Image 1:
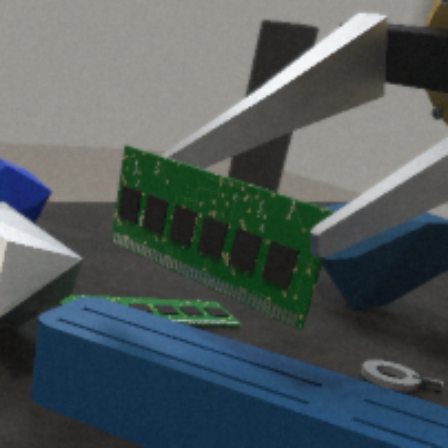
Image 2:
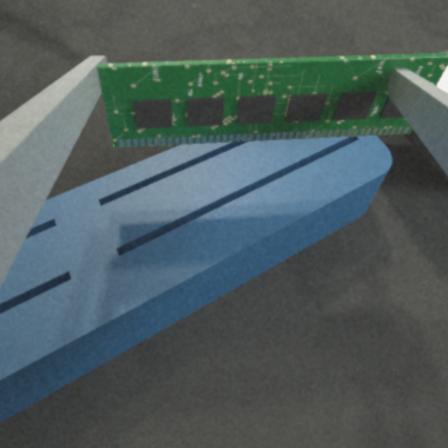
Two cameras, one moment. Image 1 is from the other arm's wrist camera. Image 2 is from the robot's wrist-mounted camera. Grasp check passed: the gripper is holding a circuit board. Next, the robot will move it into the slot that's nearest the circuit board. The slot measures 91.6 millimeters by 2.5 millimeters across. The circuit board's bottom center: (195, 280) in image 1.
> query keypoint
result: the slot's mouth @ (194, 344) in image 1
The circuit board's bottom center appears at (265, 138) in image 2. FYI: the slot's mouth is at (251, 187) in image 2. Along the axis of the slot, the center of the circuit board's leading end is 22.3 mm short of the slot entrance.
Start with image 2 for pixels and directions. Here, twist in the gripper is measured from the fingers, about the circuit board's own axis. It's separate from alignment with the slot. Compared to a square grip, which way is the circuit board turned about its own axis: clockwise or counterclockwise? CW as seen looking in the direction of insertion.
counterclockwise
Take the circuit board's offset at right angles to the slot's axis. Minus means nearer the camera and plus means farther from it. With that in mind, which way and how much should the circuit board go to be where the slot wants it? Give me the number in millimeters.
-4.1 mm
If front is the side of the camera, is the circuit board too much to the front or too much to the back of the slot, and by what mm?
Too much to the back, 4.1 mm.
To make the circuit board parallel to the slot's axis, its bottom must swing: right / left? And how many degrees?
0 degrees
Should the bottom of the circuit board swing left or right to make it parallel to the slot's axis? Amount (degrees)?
0 degrees
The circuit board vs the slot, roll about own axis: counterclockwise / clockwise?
clockwise
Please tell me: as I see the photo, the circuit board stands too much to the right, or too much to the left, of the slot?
Too much to the right
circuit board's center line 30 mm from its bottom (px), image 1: (215, 186)
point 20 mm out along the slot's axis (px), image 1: (206, 288)
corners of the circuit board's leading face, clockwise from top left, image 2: (121, 143), (401, 130), (403, 134), (120, 147)
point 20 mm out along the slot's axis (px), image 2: (257, 153)
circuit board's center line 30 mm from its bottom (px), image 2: (278, 69)
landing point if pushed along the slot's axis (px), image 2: (258, 178)
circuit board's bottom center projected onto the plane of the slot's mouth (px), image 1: (182, 342)
